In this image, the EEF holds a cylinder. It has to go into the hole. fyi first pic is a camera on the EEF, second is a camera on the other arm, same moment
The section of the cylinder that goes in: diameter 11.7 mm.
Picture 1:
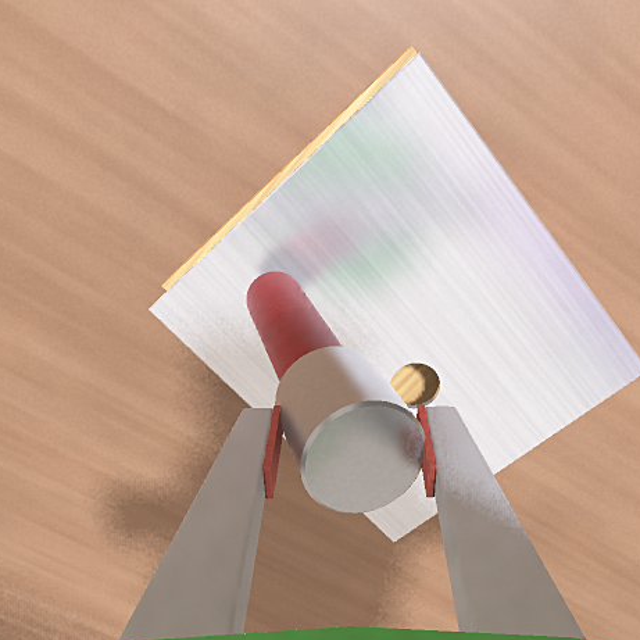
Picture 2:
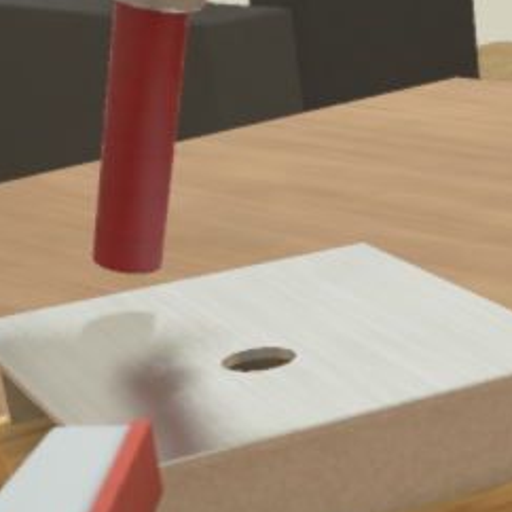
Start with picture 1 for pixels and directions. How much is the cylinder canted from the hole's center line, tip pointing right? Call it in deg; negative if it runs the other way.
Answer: -16
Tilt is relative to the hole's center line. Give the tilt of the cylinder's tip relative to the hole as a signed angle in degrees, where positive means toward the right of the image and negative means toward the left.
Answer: -16°
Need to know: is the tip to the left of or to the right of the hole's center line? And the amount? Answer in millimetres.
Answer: left, 30.7 mm
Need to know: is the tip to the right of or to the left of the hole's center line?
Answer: left
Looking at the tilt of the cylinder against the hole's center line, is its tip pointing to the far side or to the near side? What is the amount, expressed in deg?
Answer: near side, 1 deg
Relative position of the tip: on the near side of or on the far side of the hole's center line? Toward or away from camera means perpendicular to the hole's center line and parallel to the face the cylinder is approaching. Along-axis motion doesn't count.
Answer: near side
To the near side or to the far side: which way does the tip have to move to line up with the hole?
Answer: far side
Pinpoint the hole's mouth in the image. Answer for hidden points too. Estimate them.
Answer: [415, 386]
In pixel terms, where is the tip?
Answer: [274, 299]
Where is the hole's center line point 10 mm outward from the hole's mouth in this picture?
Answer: [419, 405]
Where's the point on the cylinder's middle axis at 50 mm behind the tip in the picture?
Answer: [336, 409]
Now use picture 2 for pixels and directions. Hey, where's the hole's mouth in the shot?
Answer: [258, 359]
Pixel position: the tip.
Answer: [127, 261]
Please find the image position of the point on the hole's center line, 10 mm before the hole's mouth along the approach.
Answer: [250, 299]
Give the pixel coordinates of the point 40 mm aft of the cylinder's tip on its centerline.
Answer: [149, 34]
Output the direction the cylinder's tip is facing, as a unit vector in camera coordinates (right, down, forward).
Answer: [-0.21, 0.88, 0.41]
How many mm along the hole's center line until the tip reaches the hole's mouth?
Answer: 9.6 mm
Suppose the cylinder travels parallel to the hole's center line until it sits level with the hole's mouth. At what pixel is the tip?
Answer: [136, 313]
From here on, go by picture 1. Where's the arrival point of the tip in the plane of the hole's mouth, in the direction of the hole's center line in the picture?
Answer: [278, 285]
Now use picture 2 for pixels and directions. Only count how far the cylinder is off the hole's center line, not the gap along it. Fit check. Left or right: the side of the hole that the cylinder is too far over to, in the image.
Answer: Left
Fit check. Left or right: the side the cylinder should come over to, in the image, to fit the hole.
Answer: Right
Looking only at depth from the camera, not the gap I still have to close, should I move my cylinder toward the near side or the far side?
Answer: Toward the near side.
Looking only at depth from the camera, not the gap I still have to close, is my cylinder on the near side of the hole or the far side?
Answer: It's on the far side.
